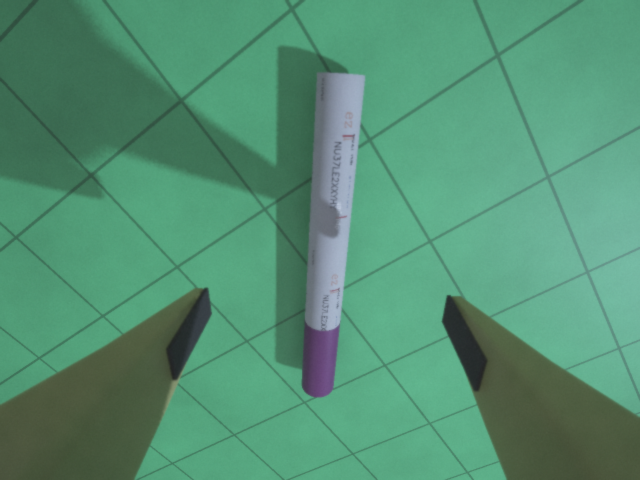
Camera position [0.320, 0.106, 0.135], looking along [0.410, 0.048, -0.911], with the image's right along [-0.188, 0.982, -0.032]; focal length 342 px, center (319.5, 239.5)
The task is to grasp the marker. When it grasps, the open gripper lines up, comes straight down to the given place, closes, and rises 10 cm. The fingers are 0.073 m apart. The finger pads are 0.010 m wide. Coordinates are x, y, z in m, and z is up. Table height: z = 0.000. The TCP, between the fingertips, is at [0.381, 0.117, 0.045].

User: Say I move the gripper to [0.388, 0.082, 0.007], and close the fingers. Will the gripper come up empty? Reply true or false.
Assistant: true

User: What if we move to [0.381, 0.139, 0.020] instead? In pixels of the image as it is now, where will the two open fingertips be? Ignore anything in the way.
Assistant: [288, 273] and [479, 278]

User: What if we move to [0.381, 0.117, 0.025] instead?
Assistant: [227, 270] and [427, 275]
